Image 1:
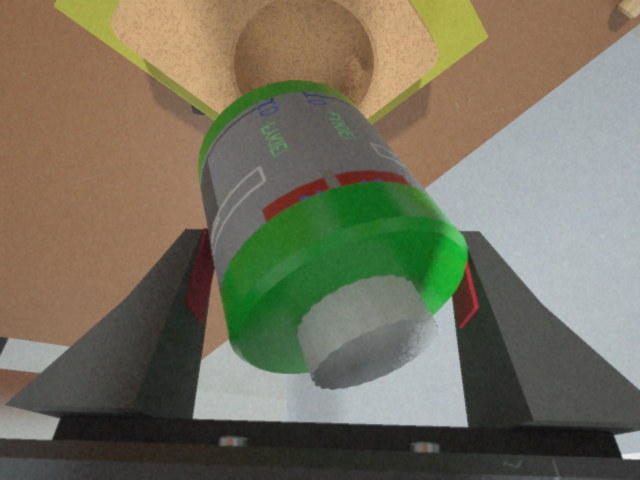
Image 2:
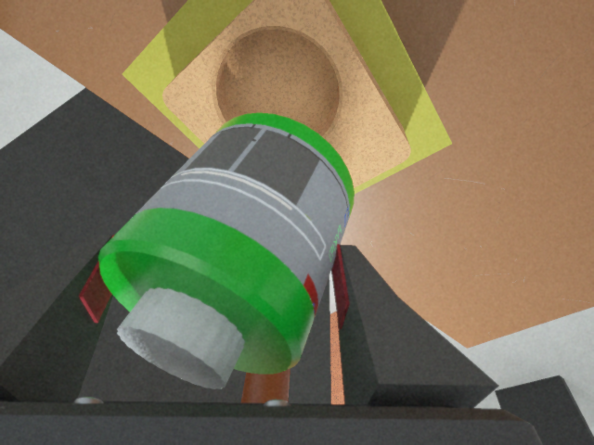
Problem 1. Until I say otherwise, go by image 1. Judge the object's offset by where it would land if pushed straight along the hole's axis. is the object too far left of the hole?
yes

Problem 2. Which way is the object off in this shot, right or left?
It's off to the left.

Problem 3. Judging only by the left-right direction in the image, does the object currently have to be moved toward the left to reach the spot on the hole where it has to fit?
No

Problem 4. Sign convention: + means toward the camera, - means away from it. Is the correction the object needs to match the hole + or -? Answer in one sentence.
The correction is -.

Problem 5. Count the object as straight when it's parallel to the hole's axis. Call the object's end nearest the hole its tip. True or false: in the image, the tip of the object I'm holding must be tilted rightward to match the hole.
True

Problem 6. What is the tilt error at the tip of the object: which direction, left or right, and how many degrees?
Left, 16°

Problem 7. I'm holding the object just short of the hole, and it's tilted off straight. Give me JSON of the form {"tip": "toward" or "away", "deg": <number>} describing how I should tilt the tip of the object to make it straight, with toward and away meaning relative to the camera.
{"tip": "toward", "deg": 5}

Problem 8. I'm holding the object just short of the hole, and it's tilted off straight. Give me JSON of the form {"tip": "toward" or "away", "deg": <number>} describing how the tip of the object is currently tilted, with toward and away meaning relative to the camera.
{"tip": "away", "deg": 5}
